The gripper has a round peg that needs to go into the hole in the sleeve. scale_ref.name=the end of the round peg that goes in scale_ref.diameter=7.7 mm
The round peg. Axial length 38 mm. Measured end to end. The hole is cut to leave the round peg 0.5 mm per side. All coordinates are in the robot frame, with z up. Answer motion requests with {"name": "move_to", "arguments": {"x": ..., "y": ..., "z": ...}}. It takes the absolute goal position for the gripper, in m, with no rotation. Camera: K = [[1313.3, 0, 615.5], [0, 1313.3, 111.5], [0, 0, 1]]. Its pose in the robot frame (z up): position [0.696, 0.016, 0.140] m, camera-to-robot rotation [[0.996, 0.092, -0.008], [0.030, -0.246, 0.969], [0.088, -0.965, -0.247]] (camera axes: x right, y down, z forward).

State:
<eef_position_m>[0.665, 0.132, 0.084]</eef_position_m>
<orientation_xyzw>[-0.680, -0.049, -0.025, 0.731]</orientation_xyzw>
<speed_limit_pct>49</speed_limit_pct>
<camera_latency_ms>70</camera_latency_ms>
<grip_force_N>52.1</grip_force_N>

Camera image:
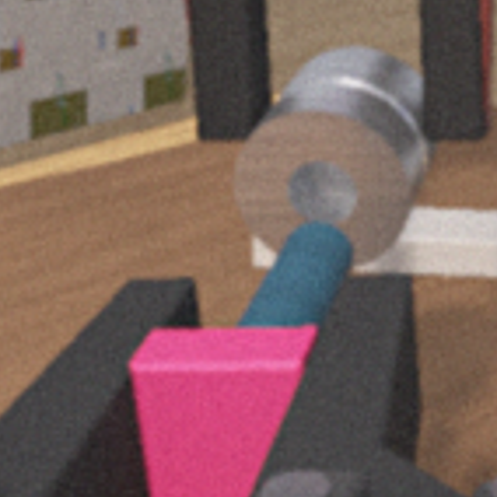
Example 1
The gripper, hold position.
{"name": "move_to", "arguments": {"x": 0.665, "y": 0.132, "z": 0.084}}

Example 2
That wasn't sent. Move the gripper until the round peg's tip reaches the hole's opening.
{"name": "move_to", "arguments": {"x": 0.661, "y": 0.150, "z": 0.085}}
